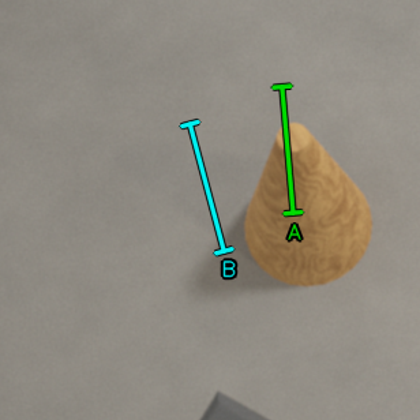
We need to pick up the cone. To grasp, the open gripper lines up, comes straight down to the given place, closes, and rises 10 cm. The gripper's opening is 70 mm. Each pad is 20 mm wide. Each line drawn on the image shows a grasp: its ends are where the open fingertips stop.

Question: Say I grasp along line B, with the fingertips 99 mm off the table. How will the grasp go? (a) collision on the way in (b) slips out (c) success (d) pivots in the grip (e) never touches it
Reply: e
